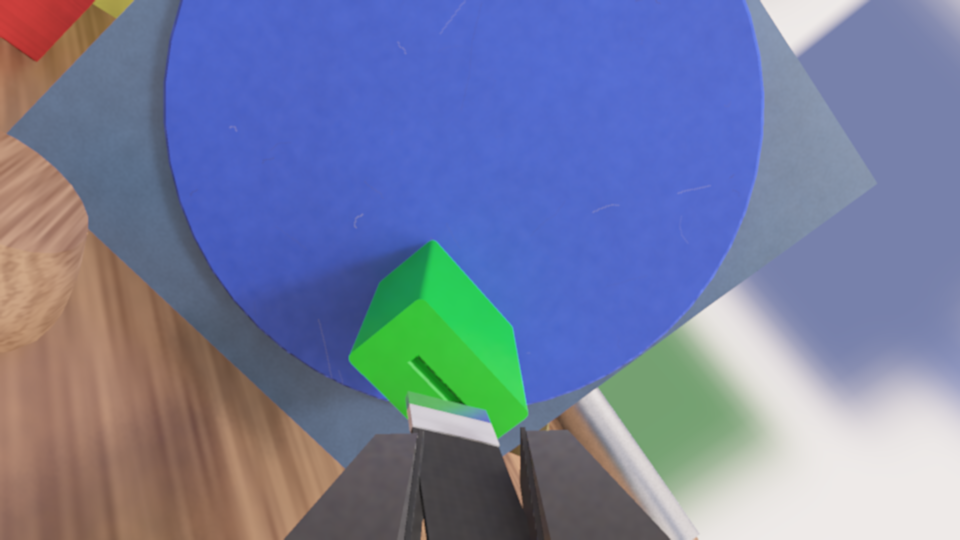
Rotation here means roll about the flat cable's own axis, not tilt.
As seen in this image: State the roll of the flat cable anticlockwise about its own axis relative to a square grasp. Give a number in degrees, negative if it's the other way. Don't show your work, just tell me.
-21
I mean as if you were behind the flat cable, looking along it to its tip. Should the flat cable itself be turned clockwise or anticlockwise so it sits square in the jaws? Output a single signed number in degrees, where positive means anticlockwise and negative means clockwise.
+21
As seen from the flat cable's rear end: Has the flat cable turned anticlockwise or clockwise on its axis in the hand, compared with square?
Clockwise
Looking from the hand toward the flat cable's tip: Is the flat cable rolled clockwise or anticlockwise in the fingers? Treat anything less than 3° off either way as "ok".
Clockwise
